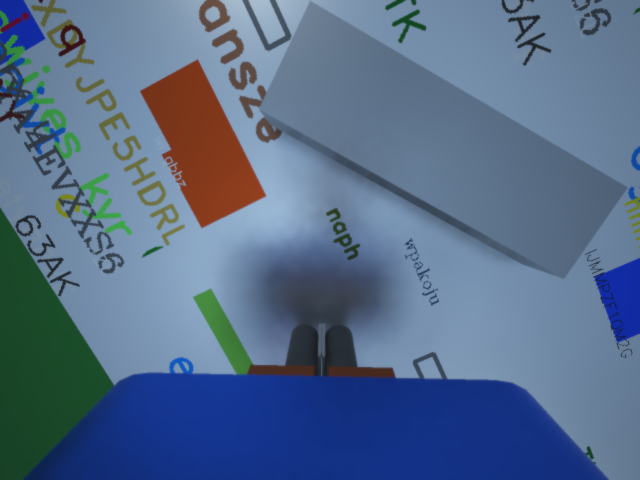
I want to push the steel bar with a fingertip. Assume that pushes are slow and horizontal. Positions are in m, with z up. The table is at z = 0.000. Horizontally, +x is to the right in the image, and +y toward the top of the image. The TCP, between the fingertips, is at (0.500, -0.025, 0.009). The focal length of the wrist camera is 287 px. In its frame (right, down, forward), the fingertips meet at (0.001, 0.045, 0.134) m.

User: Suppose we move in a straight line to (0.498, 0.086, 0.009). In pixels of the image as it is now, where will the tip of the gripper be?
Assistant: (317, 81)

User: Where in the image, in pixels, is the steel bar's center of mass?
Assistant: (433, 153)

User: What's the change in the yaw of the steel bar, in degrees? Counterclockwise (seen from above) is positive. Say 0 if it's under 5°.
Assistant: -24

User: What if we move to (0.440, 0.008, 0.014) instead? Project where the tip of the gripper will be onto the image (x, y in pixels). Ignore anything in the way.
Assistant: (184, 269)
